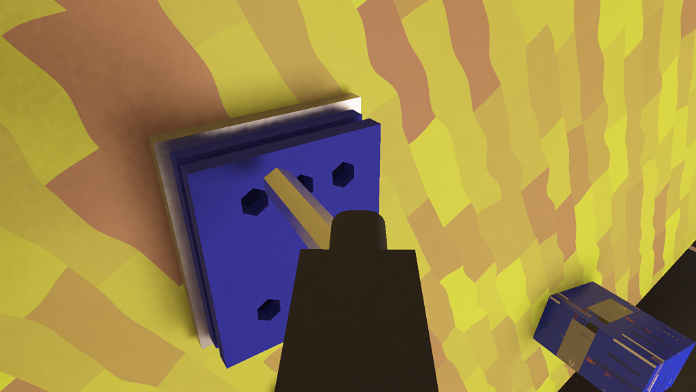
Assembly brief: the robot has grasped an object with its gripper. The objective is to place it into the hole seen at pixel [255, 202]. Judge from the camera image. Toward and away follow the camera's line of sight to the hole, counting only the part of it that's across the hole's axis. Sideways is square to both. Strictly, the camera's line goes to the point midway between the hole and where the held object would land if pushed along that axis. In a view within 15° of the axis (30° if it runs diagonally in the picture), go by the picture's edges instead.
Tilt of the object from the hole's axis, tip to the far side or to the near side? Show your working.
Tip at (277, 181)
30 mm back along its center line: (319, 230)
If it were straight, that would be at (328, 227)
The difference has a component of 3.8 px to the near side
At about 2.89 px/mm, that's 3.8 / 2.89 = 1.3 mm
Its back end leans asin(1.3 / 30) = 2° that way, so its tip points to the far side
Answer: Far side

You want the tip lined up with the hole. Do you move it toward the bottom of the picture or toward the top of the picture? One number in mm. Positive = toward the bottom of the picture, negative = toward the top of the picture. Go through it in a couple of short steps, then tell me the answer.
Tip at (277, 181), hole at (255, 202)
Gap along the axis ≈ 10.1 mm
Pushed straight in, it lands at (263, 168)
Its miss has a component of 29.8 px toward the top of the picture
Scale that way ≈ 3.17 px/mm
Offset = 29.8 / 3.17 = 9.4 mm
Answer: 9.4

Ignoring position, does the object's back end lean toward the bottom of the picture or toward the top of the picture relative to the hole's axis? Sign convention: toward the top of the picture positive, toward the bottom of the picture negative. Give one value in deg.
-4
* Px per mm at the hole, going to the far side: 2.6
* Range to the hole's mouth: 15.8 cm
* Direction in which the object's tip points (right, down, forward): [-0.48, -0.44, 0.76]
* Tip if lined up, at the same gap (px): (268, 216)
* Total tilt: 5 degrees
